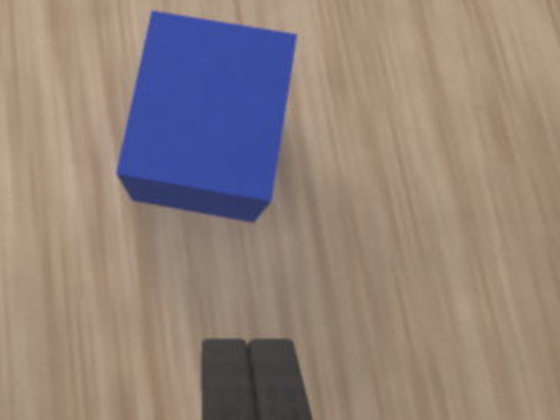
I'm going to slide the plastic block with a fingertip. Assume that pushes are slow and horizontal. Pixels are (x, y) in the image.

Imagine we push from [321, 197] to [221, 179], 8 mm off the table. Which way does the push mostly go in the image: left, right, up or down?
left

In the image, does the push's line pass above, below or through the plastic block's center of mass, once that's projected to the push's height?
Below it

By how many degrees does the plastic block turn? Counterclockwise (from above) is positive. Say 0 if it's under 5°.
-26
